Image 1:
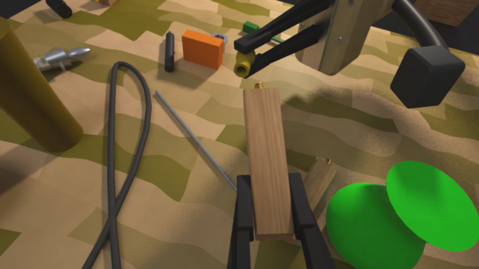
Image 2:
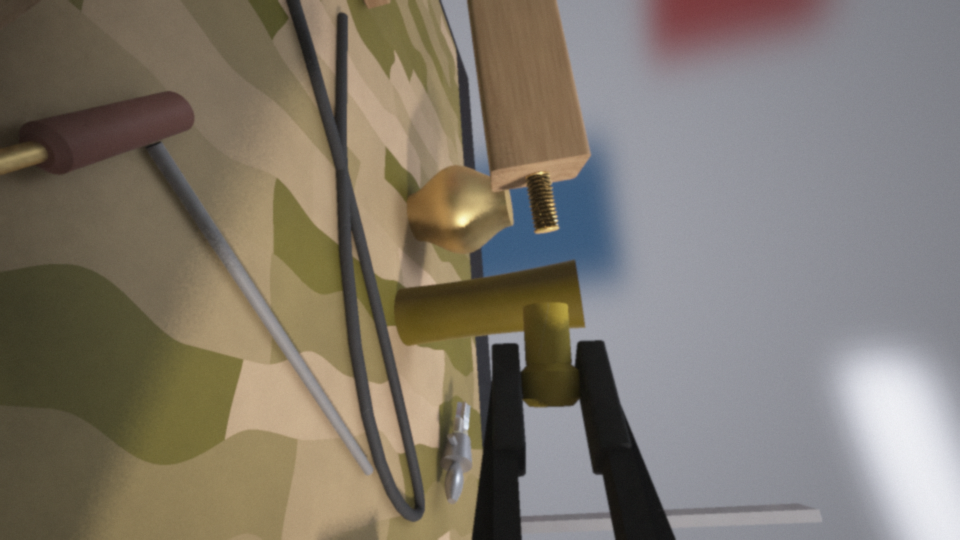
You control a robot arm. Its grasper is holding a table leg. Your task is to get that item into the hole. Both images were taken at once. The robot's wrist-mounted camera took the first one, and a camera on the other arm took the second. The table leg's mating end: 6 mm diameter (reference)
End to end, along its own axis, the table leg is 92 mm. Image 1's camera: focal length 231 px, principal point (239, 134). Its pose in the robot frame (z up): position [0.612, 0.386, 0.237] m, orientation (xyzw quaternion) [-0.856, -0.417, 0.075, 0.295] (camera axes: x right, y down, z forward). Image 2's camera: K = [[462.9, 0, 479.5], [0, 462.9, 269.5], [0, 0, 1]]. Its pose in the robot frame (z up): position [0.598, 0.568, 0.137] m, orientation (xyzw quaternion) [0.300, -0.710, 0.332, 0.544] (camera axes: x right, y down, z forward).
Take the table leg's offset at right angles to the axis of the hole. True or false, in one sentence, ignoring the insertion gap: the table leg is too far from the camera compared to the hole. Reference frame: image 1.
False, it is not too far from the camera.

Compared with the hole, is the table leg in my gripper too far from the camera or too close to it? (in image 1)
It's too close to the camera.

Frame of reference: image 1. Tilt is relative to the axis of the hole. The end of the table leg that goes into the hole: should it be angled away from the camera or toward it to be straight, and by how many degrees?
Away from the camera, 5°

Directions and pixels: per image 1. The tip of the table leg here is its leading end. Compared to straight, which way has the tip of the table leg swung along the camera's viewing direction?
Toward the camera

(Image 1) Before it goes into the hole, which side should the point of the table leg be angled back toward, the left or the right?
It should be angled back toward the right.

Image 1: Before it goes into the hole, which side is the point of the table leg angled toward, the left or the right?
It's angled toward the left.

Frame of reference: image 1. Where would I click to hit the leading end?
(258, 85)

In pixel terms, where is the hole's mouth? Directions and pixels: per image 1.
(241, 70)

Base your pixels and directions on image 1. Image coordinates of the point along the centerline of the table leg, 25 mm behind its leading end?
(261, 115)

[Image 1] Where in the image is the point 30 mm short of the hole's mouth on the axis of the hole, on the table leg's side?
(232, 98)

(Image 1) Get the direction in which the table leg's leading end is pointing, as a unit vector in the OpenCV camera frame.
[-0.03, -0.84, 0.55]

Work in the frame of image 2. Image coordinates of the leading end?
(546, 230)

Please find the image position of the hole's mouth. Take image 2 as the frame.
(544, 306)

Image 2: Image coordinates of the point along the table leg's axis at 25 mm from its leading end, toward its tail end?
(528, 124)

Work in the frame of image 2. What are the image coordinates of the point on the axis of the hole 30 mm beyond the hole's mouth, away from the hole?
(537, 195)

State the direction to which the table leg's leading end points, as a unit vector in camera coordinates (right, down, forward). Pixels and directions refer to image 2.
[0.16, 0.99, -0.05]

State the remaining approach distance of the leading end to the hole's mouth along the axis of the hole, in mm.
15 mm

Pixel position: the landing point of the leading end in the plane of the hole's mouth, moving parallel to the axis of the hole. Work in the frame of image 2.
(551, 295)

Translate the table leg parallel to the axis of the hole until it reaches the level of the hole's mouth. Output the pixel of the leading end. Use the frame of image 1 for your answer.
(261, 72)

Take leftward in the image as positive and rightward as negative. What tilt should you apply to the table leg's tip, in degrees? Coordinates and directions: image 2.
6°
